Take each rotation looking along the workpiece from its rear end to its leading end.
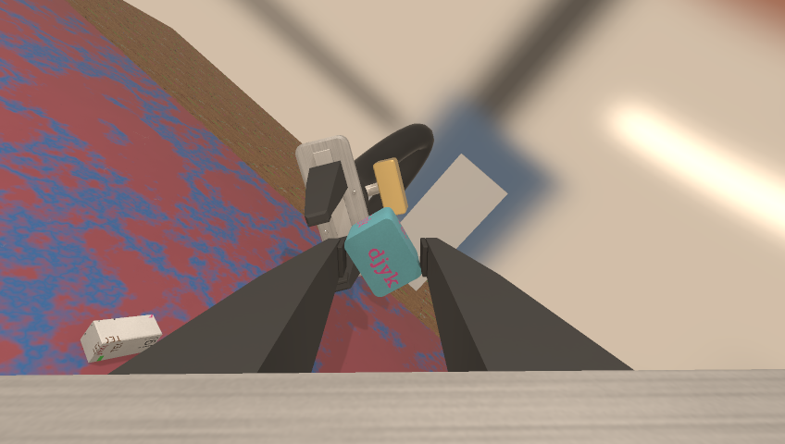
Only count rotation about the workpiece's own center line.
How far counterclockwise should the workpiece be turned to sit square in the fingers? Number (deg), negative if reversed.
-29.7

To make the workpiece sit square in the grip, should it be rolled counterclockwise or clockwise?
Clockwise

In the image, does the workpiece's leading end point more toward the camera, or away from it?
Away
